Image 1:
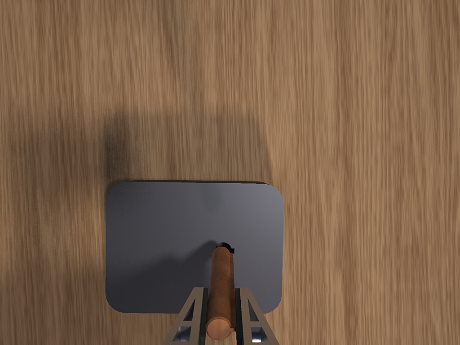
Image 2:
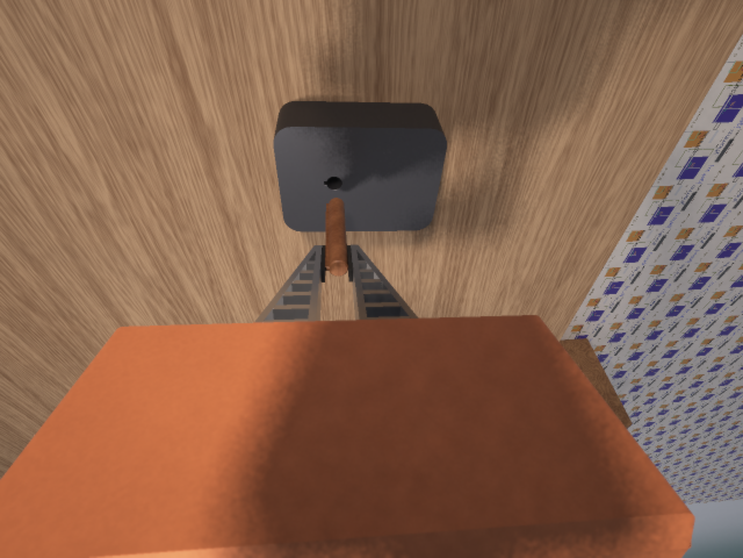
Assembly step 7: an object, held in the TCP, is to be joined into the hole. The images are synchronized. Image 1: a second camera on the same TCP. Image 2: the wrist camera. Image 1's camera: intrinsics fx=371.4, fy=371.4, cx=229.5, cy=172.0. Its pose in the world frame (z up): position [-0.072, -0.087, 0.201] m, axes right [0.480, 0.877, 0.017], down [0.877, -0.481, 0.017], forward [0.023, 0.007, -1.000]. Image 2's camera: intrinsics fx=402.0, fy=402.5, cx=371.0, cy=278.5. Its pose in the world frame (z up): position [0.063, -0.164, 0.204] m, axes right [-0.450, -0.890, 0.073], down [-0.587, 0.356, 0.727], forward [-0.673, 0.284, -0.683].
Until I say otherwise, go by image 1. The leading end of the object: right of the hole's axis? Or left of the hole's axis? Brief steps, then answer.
Leading end at (221, 254), hole at (223, 250)
Gap along the axis ≈ 15.2 mm
Pushed straight in, it lands at (221, 246)
Its miss has a component of 1.7 px left
Scale that way ≈ 2.13 px/mm
Offset = 1.7 / 2.13 = 0.8 mm
=> left
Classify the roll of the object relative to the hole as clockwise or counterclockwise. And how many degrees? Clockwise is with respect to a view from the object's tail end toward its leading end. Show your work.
Across its leading end, its midline runs from (212, 254) to (230, 254)
Matched to the hole, that would run from (212, 254) to (230, 254)
So it's rolled about 0°
=> 0 degrees
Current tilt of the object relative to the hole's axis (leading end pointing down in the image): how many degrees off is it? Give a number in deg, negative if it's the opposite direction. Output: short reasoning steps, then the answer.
Leading end at (221, 254)
50 mm back along its center line: (219, 321)
If it were straight, that would be at (220, 295)
The difference has a component of 27.8 px down in the image
At about 3.38 px/mm, that's 27.8 / 3.38 = 8.2 mm
Its tail end leans asin(8.2 / 50) = 9° that way, so its leading end points up in the image
=> -9
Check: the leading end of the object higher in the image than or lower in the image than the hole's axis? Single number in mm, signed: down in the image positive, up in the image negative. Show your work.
Leading end at (221, 254), hole at (223, 250)
Gap along the axis ≈ 15.2 mm
Pushed straight in, it lands at (221, 246)
Its miss has a component of 4.1 px up in the image
Scale that way ≈ 2.13 px/mm
Offset = 4.1 / 2.13 = 1.9 mm
=> -1.9
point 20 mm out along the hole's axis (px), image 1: (223, 261)
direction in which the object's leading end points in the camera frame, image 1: [-0.01, -0.18, 0.98]
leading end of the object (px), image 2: (336, 204)
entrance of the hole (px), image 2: (334, 183)
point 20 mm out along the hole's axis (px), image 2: (334, 207)
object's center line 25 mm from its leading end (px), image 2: (337, 230)
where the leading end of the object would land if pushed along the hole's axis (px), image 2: (336, 186)
